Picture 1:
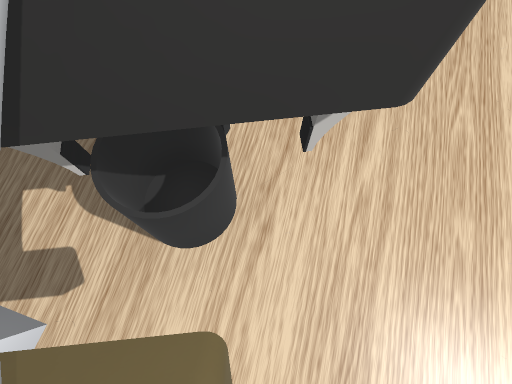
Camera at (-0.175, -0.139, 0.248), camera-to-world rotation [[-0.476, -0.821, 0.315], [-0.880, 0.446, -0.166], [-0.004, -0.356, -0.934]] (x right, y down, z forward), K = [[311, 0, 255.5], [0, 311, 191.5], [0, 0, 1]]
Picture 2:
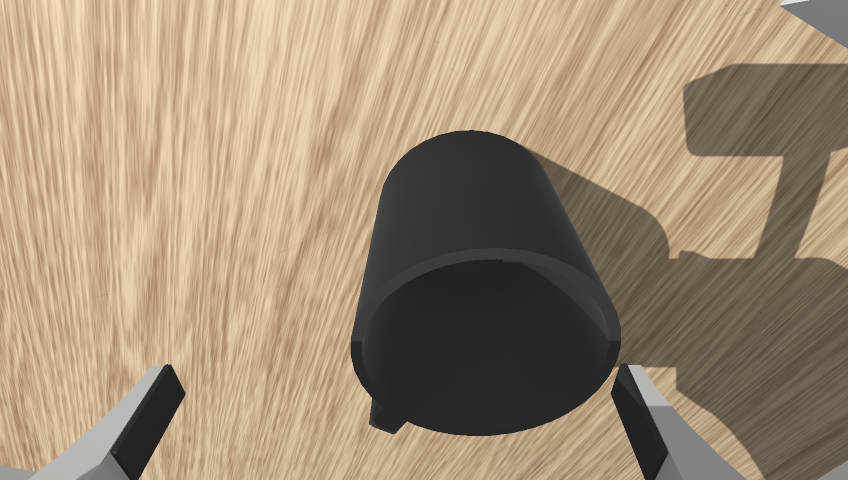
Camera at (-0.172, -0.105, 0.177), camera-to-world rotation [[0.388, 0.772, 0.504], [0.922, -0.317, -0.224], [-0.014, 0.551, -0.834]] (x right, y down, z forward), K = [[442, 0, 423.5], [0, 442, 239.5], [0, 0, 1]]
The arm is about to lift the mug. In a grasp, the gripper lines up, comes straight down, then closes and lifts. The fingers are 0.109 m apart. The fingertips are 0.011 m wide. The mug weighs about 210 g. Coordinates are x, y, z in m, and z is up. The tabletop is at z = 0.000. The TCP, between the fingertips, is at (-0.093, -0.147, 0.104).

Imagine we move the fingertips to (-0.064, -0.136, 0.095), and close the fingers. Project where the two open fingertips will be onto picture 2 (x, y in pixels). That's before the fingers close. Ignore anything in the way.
(290, 402) and (661, 402)

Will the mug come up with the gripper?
No

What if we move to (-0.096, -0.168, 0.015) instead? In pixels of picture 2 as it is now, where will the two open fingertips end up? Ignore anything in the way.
(235, 216) and (490, 213)

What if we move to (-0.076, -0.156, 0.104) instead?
(196, 423) and (593, 423)

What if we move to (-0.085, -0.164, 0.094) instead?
(168, 379) and (546, 378)

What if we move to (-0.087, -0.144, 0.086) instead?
(233, 336) and (608, 335)
